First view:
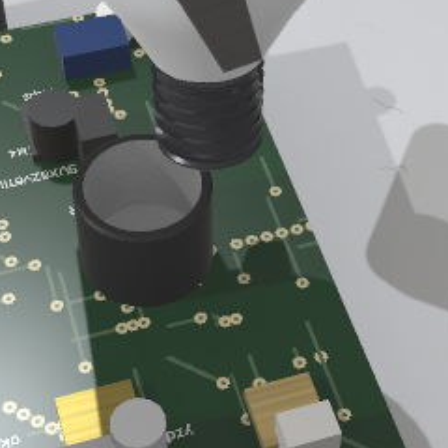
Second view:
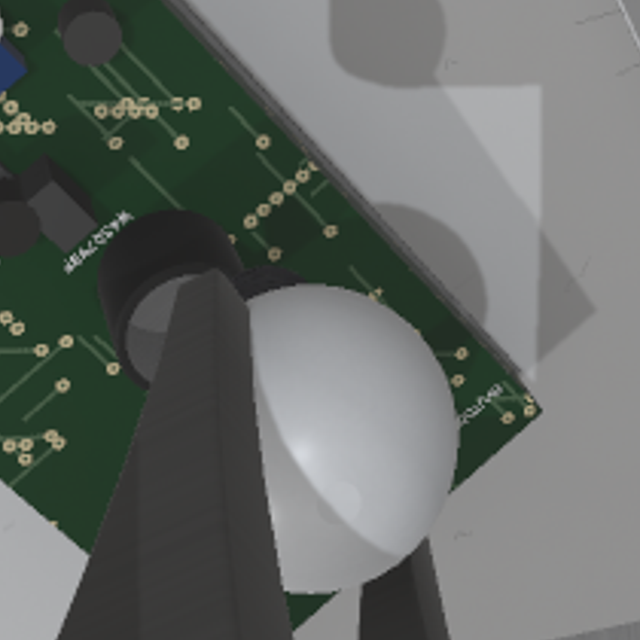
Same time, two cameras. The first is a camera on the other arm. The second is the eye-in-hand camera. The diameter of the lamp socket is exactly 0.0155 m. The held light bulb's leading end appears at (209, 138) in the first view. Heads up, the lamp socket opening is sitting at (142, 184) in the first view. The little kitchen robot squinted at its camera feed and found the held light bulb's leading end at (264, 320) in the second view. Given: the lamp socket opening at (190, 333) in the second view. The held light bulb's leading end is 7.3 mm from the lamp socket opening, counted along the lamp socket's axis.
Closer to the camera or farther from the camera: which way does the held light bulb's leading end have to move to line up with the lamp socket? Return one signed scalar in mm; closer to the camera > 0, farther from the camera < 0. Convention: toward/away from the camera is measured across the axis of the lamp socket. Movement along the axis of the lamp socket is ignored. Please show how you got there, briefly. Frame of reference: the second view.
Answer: The second view: leading end at (264, 320), lamp socket at (190, 333)
The first view: leading end at (209, 138), lamp socket at (142, 184)
Let g be the gap along the axis, d the offset away from the second view's camera, and s the offset to the right in the second view
s ≈ 8.7 mm
In the second view it looks 1.9 mm out along the axis: 0.53 g + 0.85 d - 0.03 s = 1.9
In the first view it looks 5.2 mm out along the axis: 0.64 g - 0.77 d - 0.11 s = 5.2
Solving: g = 7.2 mm, d = -2.0 mm
So: -2.0

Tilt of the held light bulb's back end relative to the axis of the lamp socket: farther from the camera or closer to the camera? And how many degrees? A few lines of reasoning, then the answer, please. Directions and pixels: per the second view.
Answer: If it were straight, the held light bulb would be seen about 33° from end-on
It's seen about 22° from end-on
Its back end leans 33 - 22 = 11° closer to the camera, so its leading end points farther from the camera
So: 11° closer

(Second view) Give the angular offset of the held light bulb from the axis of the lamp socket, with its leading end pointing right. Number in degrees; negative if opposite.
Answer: 1

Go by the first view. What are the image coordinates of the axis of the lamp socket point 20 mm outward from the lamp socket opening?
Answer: (135, 78)

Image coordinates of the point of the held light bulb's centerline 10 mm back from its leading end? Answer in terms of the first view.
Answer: (207, 75)

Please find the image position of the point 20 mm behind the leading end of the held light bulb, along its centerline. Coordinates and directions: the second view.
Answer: (292, 389)

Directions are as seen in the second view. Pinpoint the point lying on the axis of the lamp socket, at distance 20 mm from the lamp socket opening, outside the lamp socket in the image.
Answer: (225, 426)

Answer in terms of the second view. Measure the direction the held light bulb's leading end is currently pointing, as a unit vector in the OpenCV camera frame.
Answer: [-0.17, -0.12, 0.98]

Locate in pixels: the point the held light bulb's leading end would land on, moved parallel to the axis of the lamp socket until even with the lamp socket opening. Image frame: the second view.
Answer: (250, 290)

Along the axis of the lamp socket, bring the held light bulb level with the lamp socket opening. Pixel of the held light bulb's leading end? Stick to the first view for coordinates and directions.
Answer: (209, 175)

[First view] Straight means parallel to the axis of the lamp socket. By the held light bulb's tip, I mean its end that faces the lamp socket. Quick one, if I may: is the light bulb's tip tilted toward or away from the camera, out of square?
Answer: Toward
